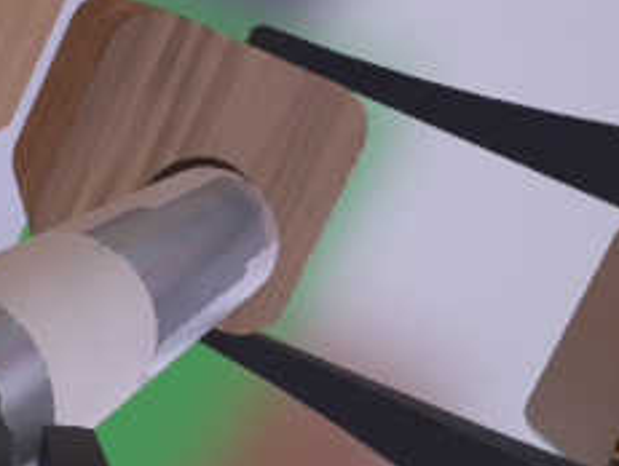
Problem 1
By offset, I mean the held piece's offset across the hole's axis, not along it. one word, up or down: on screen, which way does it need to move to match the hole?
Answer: down
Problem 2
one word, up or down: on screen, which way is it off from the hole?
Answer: up
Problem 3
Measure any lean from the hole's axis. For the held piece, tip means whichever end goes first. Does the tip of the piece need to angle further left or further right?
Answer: Further left
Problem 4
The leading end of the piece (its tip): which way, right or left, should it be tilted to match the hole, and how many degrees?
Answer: Left, 30°
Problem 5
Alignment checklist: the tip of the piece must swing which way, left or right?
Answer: left
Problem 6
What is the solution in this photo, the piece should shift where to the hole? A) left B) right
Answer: B
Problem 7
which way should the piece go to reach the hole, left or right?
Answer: right
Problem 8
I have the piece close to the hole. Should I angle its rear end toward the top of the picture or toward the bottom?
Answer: Bottom
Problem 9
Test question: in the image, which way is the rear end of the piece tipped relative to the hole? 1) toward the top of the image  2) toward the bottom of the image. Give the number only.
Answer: 1
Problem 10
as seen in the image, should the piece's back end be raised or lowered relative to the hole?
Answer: it should be lowered.
